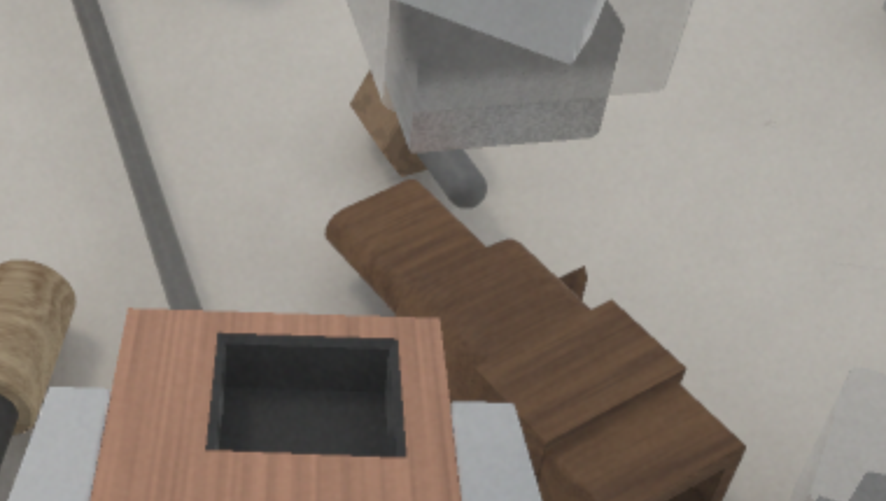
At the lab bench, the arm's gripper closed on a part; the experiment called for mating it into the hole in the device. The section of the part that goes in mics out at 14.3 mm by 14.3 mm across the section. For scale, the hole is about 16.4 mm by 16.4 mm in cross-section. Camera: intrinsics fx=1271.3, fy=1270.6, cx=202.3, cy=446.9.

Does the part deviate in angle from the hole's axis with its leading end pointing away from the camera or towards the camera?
Away
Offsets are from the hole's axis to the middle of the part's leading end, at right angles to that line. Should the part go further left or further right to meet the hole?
left
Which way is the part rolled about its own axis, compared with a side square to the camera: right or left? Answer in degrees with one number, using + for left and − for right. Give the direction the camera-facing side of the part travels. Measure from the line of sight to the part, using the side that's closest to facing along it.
-19
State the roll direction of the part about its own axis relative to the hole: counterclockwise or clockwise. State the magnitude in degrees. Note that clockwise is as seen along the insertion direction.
Counterclockwise, 10°
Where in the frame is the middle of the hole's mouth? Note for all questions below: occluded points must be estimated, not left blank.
(306, 391)
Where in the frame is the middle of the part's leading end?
(478, 94)
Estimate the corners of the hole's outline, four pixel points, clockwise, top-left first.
(224, 337), (390, 342), (397, 452), (214, 445)
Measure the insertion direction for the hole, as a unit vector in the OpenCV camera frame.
[0.01, 0.75, 0.66]
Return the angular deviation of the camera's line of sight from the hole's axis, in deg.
51°
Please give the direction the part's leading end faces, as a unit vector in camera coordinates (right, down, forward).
[0.02, 0.66, 0.75]
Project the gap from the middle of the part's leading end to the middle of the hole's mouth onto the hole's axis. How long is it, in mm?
30 mm
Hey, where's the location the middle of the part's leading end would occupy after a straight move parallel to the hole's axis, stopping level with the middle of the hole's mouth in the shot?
(435, 394)
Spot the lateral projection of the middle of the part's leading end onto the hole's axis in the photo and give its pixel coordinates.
(323, 92)
